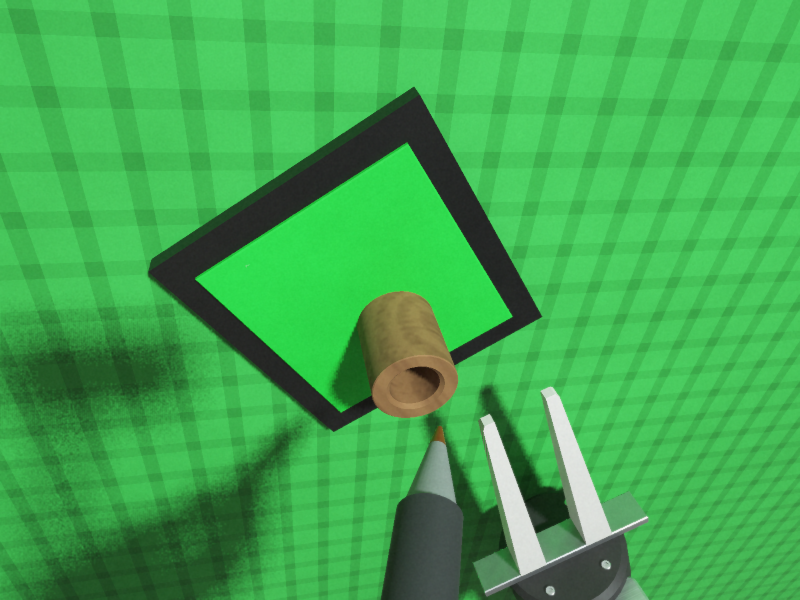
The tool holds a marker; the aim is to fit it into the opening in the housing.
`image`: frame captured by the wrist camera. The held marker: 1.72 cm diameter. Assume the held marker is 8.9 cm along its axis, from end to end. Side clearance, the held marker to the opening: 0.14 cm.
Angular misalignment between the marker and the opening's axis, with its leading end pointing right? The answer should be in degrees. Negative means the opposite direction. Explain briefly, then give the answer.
Leading end at (439, 427)
30 mm back along its center line: (429, 516)
If it were straight, that would be at (469, 519)
The difference has a component of 37.3 px left
At about 3.93 px/mm, that's 37.3 / 3.93 = 9.5 mm
Its back end leans asin(9.5 / 30) = 18° that way, so its leading end points right
Final answer: 18

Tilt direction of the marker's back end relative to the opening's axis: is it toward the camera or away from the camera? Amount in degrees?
Toward, 8 deg

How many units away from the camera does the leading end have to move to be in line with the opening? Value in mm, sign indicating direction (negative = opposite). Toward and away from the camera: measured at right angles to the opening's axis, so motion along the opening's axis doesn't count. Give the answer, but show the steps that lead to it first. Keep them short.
Leading end at (439, 427), opening at (415, 388)
Gap along the axis ≈ 41.9 mm
Pushed straight in, it lands at (409, 335)
Its miss has a component of 51.7 px toward the camera
Scale that way ≈ 1.91 px/mm
Offset = 51.7 / 1.91 = 27.1 mm
Final answer: 27.1

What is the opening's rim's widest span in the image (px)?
52 px

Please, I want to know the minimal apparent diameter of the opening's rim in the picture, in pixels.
35 px

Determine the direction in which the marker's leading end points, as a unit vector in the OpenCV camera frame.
[0.14, -0.57, 0.81]

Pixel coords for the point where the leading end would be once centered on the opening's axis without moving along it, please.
(443, 481)
